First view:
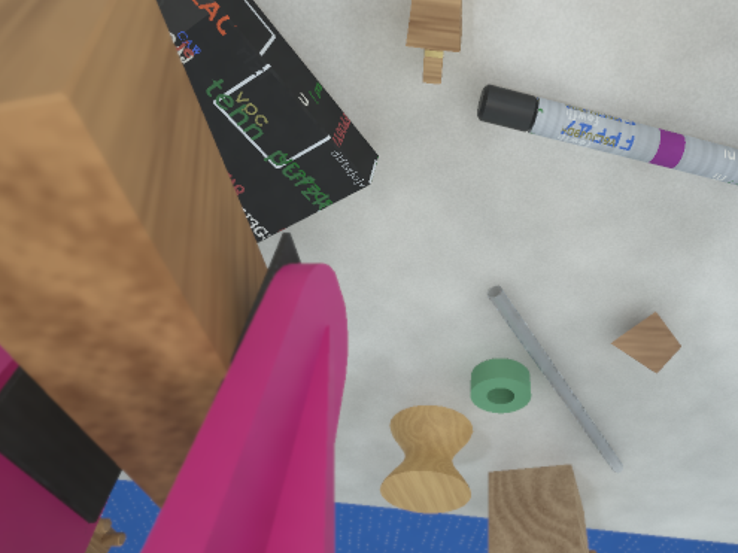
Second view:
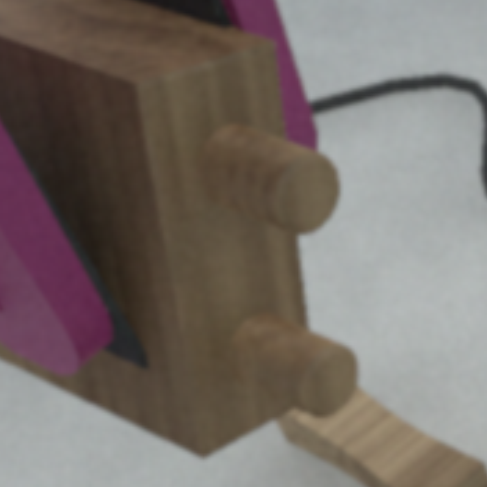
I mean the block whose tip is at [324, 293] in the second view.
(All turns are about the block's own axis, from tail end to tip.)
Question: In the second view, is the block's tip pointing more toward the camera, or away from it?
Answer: toward
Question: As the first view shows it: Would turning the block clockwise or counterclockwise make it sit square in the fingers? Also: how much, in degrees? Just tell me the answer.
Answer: clockwise, 19 deg
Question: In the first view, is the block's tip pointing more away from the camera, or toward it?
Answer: away
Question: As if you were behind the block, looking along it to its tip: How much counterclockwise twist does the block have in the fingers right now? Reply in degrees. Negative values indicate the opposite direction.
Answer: +19
